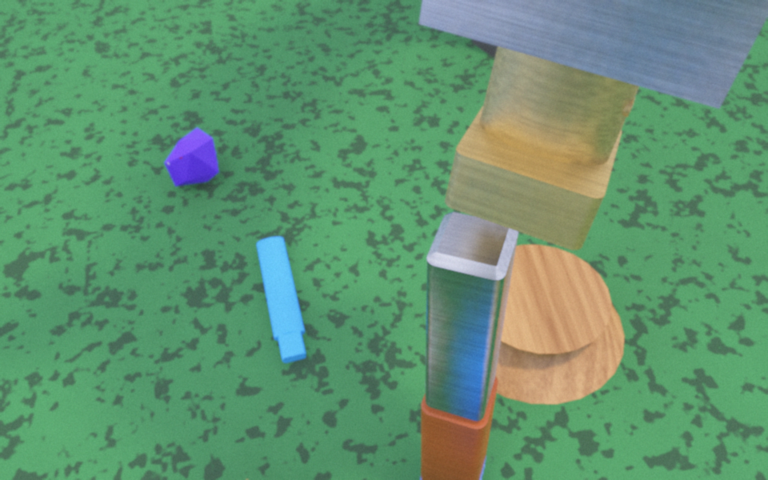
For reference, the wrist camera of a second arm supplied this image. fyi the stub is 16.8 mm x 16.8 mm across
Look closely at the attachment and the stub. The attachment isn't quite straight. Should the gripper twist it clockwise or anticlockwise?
anticlockwise

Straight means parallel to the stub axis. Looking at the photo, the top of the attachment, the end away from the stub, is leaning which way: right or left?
right

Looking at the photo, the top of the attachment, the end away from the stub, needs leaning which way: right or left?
left

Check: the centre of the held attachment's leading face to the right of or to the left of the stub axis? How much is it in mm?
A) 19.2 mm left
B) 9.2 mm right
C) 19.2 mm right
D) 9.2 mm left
B

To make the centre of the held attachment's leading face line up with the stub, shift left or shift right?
Left

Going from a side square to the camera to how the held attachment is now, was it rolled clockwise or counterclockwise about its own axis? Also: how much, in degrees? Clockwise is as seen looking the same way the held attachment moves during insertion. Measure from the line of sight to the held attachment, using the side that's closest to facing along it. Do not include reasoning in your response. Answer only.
Clockwise, 3°

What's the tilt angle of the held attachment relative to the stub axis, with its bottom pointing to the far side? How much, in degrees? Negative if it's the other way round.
-6

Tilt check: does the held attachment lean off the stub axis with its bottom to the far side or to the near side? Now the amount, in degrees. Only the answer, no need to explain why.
Near side, 6°

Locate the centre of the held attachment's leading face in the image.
(525, 191)

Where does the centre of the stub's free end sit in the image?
(473, 238)

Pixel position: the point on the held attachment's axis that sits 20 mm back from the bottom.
(555, 101)

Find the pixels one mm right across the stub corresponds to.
4.7

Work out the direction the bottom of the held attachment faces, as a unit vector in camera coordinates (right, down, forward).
[-0.11, 0.73, 0.67]

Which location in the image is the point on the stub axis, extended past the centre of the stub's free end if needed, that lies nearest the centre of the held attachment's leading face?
(477, 192)

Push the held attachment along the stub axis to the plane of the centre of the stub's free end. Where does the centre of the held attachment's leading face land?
(518, 237)

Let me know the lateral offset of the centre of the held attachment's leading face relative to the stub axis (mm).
9.4 mm
